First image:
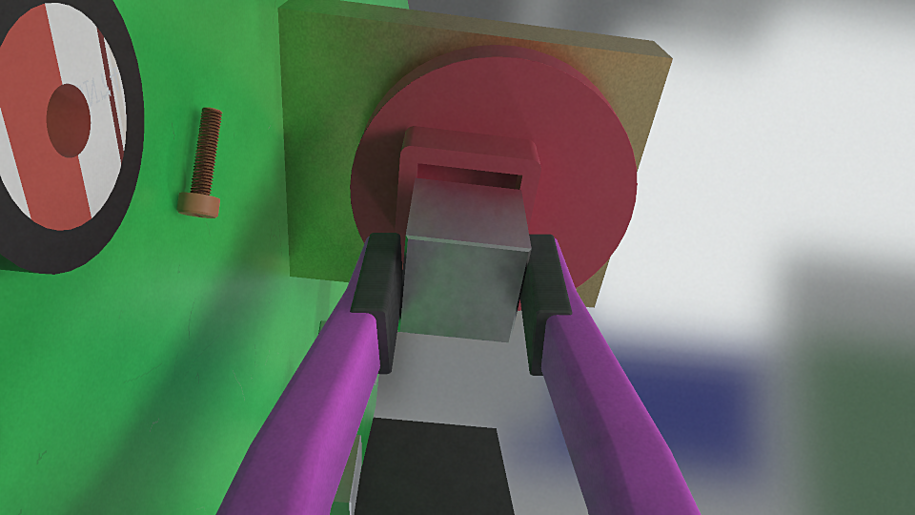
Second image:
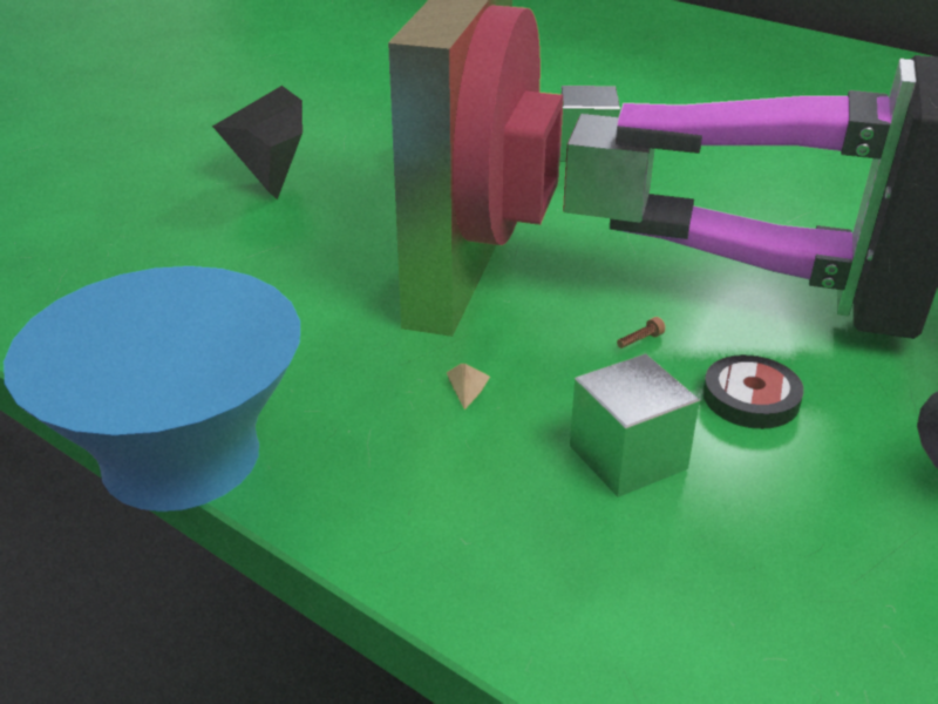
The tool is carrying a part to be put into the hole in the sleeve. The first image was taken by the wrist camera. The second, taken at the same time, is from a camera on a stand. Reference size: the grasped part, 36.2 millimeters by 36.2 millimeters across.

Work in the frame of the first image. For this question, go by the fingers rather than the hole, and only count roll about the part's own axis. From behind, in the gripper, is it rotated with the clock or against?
with
